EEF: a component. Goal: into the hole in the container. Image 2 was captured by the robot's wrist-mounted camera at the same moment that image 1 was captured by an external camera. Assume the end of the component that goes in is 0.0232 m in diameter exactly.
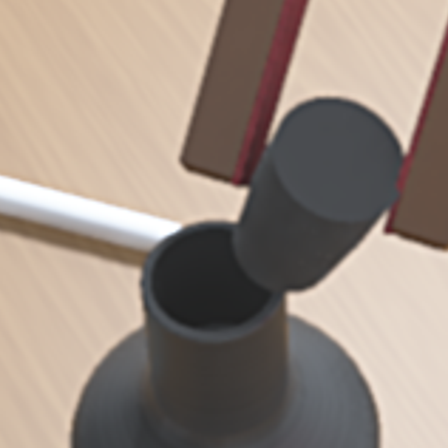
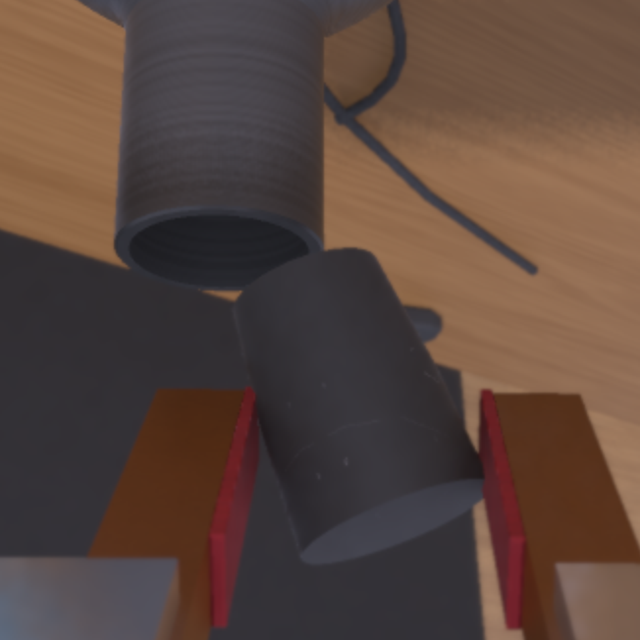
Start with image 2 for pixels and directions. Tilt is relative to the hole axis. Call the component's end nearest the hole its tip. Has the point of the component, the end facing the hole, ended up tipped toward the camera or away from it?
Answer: Away from it

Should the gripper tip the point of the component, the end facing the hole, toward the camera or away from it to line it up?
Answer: Toward the camera

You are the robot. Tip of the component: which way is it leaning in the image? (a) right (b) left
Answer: b

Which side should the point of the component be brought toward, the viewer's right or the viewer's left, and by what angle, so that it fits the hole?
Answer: The viewer's right, 20°

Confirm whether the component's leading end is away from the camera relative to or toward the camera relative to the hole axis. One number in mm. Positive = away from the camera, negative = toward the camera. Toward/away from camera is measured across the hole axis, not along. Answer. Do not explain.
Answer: -7.5

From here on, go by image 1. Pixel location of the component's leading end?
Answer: (283, 246)

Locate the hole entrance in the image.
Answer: (212, 278)

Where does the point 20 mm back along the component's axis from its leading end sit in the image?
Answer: (317, 194)

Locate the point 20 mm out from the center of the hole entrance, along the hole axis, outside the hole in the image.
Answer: (208, 214)

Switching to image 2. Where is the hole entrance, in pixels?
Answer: (219, 253)

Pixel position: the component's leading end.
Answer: (305, 287)

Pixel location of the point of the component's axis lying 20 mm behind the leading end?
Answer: (360, 427)

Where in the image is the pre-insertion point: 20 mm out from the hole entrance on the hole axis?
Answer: (216, 395)

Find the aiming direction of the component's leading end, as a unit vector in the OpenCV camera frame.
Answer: [-0.35, -0.87, 0.34]

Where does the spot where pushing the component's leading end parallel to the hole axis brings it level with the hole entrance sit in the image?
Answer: (305, 231)

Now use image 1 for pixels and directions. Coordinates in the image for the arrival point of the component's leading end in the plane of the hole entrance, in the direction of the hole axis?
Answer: (284, 271)

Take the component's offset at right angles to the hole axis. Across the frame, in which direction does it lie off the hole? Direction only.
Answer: right

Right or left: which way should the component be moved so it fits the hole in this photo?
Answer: left
